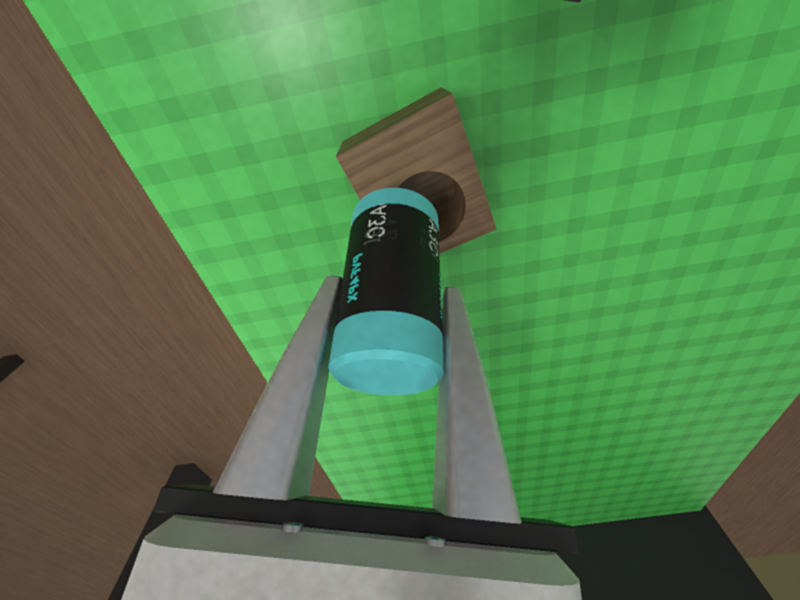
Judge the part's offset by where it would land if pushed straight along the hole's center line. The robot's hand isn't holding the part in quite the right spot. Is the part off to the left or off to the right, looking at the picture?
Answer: It's off to the left.
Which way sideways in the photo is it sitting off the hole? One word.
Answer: left
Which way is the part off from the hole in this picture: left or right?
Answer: left
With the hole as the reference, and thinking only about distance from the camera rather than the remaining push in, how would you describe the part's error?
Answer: Closer to the camera than the target
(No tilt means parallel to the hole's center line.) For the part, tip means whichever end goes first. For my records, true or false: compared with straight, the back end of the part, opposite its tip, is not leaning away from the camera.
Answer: False
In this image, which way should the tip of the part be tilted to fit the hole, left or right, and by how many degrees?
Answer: Left, 9 degrees
